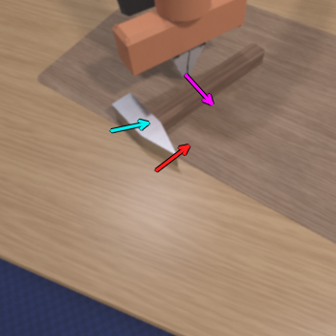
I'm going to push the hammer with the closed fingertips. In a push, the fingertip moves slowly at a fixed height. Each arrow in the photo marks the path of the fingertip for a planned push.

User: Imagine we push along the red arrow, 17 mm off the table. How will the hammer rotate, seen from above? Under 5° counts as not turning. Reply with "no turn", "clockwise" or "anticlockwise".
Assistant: anticlockwise
